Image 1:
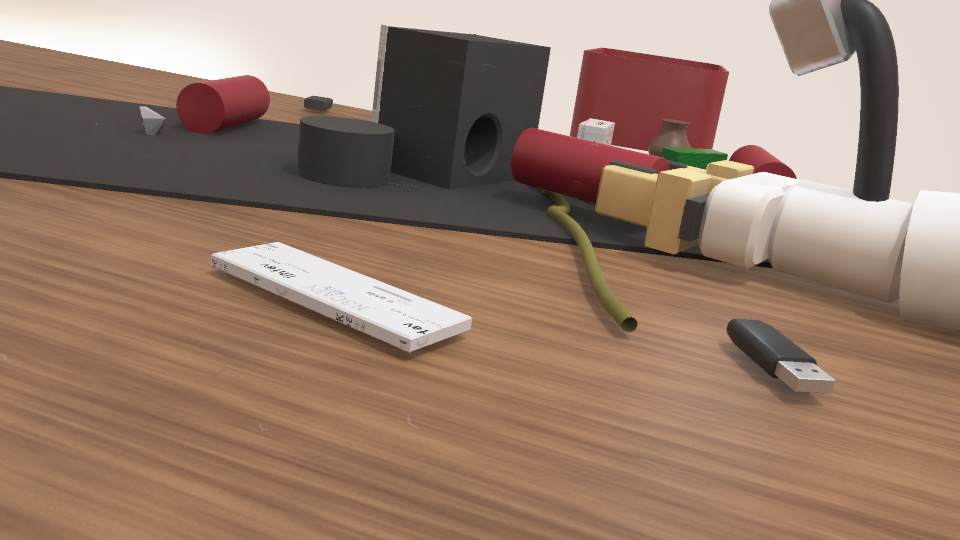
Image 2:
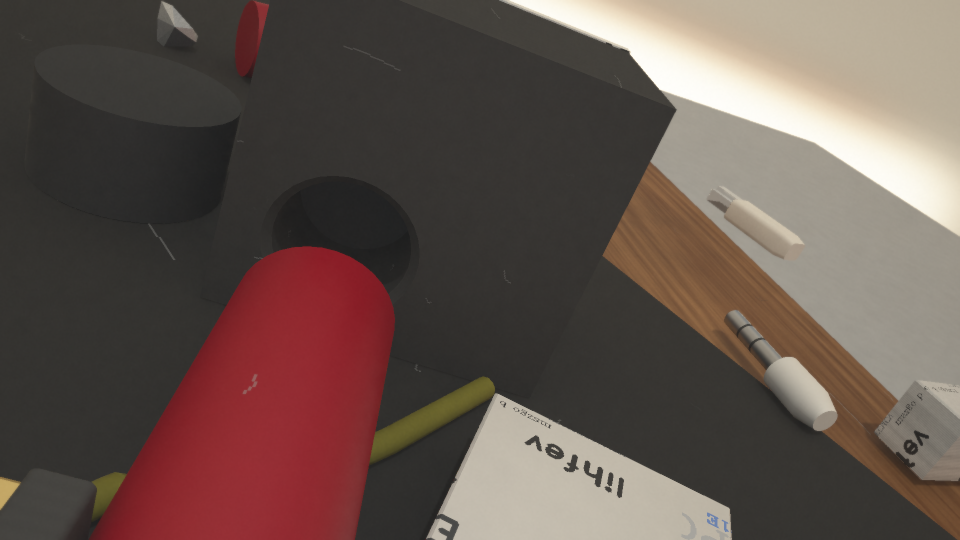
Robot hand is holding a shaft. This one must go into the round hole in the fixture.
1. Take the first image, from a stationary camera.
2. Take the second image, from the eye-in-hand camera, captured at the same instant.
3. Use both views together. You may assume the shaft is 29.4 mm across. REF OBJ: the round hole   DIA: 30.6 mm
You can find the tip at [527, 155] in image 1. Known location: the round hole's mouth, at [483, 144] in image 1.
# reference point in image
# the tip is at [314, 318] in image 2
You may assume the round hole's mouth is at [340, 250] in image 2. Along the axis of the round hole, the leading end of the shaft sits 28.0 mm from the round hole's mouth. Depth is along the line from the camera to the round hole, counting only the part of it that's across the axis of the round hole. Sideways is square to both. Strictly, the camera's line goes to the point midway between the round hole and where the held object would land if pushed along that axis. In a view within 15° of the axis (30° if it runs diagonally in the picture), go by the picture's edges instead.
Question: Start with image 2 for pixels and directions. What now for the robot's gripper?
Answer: It's lined up and straight, so slide it straight in.
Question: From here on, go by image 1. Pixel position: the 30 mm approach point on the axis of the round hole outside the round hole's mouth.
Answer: [530, 156]
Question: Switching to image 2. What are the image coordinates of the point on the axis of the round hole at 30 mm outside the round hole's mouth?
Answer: [312, 323]
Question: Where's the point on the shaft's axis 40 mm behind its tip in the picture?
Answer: [257, 471]
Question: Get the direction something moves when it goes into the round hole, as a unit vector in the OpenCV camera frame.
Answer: [-0.01, -0.47, 0.88]
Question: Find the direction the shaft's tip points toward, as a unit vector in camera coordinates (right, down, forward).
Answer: [-0.01, -0.47, 0.88]
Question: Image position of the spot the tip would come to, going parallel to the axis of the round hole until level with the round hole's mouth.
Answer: [340, 250]
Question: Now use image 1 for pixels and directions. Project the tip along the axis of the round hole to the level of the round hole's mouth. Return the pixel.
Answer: [483, 144]
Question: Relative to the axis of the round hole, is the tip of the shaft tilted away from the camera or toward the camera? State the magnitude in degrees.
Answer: 0.0°
